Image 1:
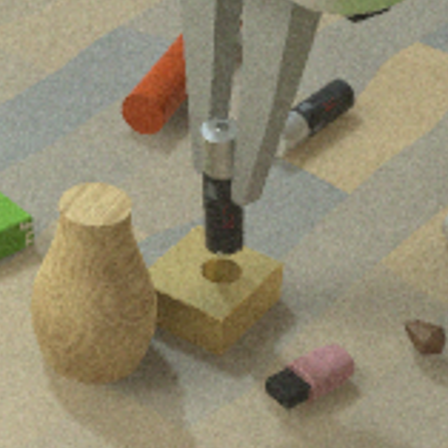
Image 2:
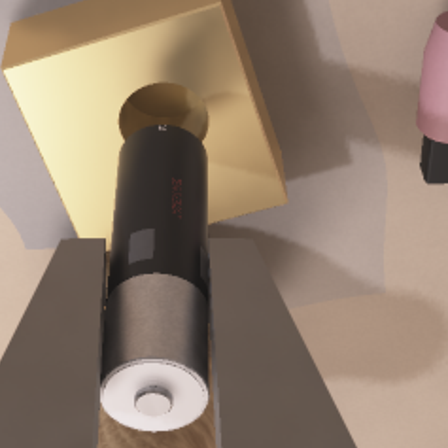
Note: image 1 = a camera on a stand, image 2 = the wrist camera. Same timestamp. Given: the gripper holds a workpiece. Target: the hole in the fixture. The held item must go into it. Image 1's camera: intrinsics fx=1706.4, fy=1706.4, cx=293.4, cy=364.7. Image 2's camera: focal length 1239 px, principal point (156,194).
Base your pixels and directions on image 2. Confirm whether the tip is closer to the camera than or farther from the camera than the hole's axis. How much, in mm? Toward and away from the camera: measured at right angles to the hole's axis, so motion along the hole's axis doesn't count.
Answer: Closer, 0.5 mm

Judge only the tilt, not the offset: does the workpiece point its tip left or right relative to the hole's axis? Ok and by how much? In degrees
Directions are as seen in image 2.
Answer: Right, 1°

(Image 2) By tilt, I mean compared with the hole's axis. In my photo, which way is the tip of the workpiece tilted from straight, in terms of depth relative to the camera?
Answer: Toward the camera

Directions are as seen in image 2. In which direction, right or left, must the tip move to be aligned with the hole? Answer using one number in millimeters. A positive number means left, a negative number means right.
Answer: -0.1

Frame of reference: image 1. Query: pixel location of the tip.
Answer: (224,243)

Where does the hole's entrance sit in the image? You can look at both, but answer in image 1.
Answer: (221,270)

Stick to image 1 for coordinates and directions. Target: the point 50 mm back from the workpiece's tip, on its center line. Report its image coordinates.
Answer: (221,128)

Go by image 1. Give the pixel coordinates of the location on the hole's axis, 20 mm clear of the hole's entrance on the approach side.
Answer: (225,226)

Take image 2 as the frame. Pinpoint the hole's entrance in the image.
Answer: (163,122)

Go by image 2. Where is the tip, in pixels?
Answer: (163,159)

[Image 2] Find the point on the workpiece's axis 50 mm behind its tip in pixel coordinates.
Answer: (153,397)

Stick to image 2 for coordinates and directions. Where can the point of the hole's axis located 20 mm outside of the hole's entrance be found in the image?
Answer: (163,188)

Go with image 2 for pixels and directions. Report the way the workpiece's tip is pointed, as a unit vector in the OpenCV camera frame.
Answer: [0.03, -0.63, 0.77]

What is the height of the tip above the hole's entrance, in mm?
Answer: 12.3 mm

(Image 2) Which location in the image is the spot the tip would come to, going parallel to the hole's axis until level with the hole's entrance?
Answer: (163,119)

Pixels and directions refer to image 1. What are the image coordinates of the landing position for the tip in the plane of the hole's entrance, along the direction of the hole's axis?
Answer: (222,270)

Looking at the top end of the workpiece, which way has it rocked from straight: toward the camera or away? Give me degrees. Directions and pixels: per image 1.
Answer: Toward the camera, 2°

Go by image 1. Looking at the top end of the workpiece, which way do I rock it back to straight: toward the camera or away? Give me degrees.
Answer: Away from the camera, 2°
